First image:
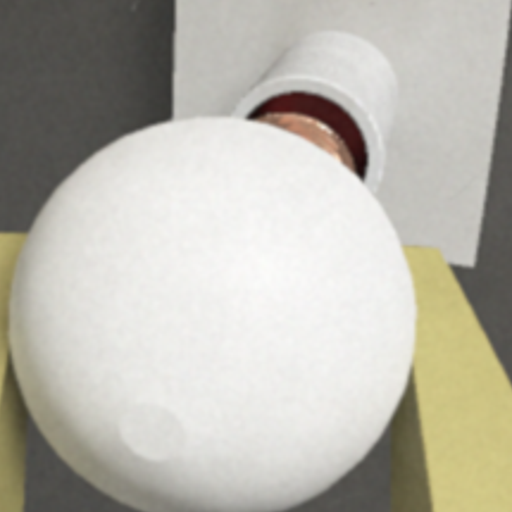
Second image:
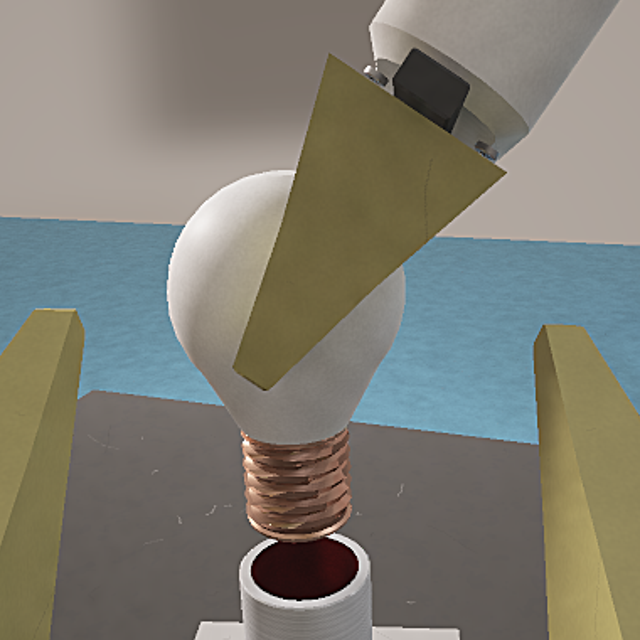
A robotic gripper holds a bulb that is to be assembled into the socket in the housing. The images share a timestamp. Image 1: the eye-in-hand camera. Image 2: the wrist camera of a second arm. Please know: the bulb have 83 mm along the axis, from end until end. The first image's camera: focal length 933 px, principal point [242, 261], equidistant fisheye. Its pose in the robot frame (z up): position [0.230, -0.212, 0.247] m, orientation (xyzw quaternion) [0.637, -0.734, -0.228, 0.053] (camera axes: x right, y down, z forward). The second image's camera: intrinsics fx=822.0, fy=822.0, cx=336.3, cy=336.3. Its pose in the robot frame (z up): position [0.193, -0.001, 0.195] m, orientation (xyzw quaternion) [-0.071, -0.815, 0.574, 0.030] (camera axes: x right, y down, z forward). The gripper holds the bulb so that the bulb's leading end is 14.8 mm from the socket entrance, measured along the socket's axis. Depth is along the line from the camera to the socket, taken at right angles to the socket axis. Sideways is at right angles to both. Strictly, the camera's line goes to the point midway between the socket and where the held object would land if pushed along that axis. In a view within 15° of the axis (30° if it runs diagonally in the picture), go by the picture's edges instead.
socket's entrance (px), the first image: [300, 157]
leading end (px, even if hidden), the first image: [288, 178]
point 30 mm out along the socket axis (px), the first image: [273, 210]
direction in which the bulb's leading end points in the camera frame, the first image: [0.22, -0.40, 0.89]
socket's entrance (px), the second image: [304, 566]
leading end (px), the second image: [299, 515]
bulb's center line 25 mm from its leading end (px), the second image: [294, 422]
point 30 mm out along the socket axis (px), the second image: [299, 459]
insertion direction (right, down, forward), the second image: [0.03, 0.94, 0.34]
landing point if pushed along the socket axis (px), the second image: [302, 566]
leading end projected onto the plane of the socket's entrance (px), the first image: [300, 154]
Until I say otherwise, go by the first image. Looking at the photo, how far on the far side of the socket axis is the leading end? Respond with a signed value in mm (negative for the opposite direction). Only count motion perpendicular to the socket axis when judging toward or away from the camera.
-0.5
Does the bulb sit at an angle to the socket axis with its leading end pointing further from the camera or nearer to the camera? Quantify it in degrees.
0°
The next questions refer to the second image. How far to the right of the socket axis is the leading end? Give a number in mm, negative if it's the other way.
-0.5
